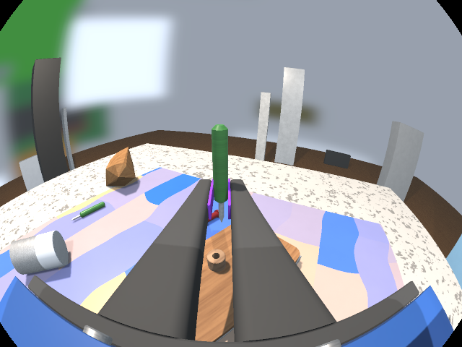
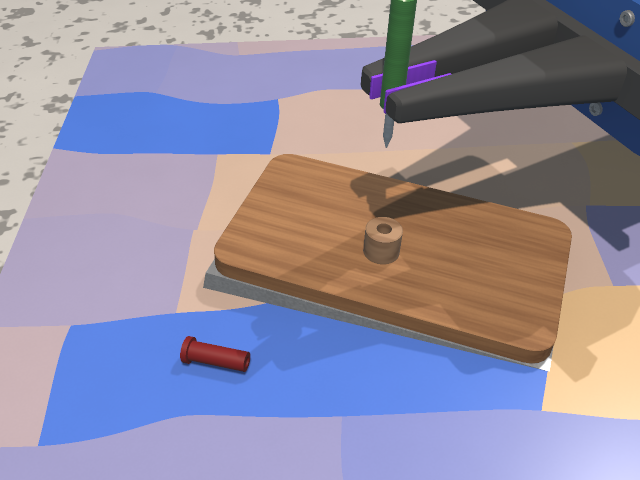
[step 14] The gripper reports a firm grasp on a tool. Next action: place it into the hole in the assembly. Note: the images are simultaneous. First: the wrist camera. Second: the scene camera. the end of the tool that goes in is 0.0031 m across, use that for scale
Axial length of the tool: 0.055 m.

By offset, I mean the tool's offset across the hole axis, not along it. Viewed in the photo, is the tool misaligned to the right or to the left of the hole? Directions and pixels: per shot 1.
Right
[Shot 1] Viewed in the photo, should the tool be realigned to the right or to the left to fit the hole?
Left
